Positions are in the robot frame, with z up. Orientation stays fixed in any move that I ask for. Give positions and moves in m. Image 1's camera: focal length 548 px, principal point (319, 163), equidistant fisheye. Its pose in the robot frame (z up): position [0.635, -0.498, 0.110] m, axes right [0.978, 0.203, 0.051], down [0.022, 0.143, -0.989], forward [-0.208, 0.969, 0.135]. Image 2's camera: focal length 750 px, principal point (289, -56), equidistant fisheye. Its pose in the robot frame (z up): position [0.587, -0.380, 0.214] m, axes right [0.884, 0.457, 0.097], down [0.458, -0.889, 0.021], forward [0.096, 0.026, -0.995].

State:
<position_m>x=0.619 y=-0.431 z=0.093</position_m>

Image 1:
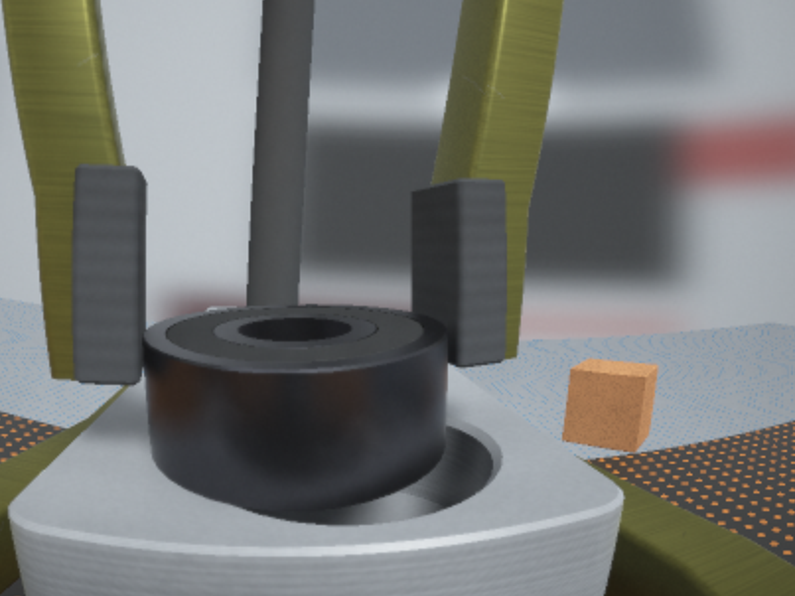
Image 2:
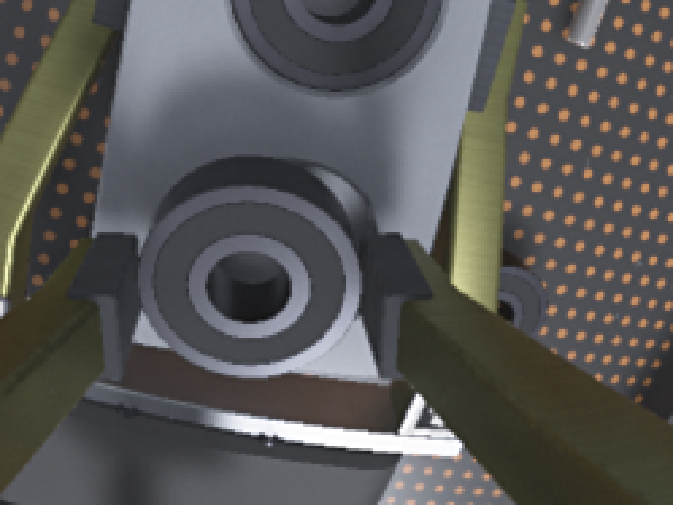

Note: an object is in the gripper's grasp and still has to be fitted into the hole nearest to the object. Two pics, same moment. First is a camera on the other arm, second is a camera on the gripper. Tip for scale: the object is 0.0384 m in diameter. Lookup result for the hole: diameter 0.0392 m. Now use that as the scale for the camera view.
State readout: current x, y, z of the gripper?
x=0.619 y=-0.431 z=0.093
